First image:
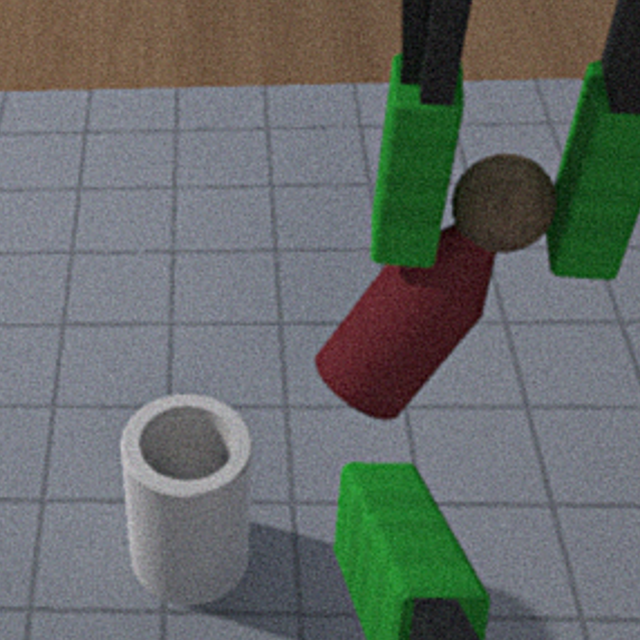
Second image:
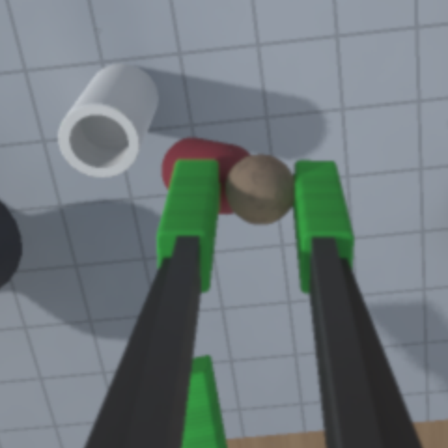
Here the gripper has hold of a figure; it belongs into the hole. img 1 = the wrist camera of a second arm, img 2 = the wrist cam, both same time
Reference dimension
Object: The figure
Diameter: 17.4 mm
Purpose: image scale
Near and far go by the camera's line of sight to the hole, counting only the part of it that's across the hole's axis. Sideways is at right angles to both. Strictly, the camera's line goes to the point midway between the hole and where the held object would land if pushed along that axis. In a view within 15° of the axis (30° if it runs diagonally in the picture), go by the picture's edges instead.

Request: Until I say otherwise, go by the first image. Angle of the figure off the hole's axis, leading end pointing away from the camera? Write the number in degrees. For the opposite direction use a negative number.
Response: -19

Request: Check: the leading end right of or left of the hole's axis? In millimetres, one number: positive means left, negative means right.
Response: -29.6
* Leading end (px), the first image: (355, 386)
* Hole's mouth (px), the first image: (186, 442)
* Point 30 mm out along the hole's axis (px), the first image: (183, 332)
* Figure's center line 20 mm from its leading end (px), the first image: (426, 299)
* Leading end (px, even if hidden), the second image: (190, 168)
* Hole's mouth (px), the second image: (99, 141)
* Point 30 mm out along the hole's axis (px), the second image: (72, 191)
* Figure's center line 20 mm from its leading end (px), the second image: (221, 177)
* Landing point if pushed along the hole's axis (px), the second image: (196, 139)
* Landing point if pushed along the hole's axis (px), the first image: (346, 453)
